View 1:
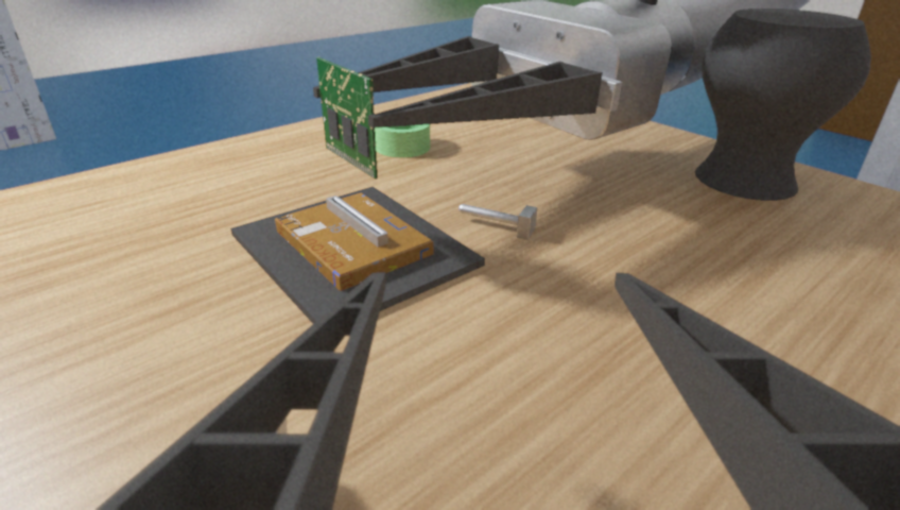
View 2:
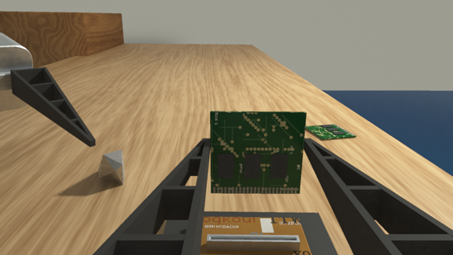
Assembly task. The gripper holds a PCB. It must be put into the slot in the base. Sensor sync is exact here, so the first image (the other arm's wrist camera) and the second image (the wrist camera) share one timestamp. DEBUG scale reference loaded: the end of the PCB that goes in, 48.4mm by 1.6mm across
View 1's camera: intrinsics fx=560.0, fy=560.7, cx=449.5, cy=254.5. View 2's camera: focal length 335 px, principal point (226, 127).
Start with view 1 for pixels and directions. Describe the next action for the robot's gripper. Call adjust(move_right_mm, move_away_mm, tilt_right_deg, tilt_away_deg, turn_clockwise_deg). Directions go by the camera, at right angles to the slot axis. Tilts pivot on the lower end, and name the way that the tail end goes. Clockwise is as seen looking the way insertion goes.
adjust(0.1, 0.1, 0, 0, 0)
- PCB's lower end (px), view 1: (350, 162)
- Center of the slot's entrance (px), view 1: (355, 214)
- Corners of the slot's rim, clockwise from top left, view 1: (331, 198), (334, 197), (381, 232), (378, 233)
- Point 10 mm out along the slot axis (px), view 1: (353, 197)
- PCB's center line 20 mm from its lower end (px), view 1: (347, 123)
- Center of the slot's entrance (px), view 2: (253, 238)
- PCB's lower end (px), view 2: (255, 193)
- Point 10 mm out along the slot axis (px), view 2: (253, 223)
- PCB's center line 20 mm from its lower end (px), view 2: (256, 159)
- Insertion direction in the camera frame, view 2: [-0.01, 0.95, 0.32]
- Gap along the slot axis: 28.9 mm
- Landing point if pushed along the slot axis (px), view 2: (253, 237)
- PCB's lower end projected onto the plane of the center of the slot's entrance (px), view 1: (355, 214)
